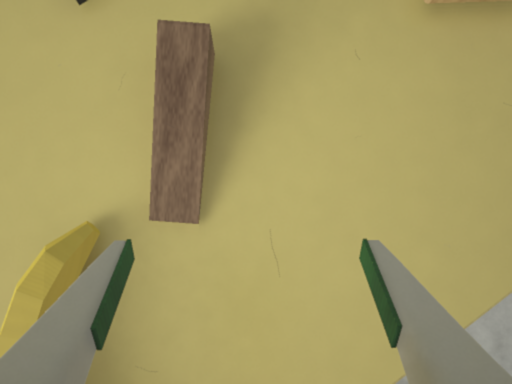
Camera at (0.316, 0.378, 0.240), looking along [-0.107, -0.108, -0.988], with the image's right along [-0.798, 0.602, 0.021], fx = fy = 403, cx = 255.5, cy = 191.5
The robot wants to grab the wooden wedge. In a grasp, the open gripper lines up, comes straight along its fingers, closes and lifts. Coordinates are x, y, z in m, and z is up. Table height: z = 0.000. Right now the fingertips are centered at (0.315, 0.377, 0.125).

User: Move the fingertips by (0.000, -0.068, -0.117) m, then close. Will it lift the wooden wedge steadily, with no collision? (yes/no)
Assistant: yes

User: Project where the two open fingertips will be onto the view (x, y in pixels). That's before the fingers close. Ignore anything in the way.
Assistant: (122, 156) and (232, 157)

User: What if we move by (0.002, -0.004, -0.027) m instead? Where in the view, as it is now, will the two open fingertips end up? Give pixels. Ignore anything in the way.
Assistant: (145, 244) and (329, 244)

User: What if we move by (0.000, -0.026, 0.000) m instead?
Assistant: (81, 175) and (304, 176)

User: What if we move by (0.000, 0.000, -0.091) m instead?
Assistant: (183, 250) and (310, 250)

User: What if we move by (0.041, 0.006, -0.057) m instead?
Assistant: (96, 323) and (253, 322)

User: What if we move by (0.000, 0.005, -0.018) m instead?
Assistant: (158, 263) and (356, 262)

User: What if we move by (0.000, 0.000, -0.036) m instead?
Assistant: (160, 250) and (333, 249)

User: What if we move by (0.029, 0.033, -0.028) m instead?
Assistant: (141, 381) and (332, 379)
